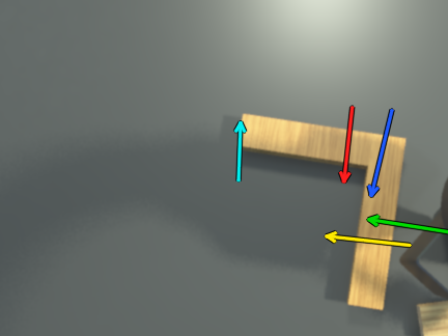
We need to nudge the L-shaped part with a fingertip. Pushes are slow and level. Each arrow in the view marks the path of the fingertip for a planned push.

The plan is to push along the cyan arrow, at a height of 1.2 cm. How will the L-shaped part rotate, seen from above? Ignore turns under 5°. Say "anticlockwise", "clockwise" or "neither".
clockwise

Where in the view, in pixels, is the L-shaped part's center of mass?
[344, 185]
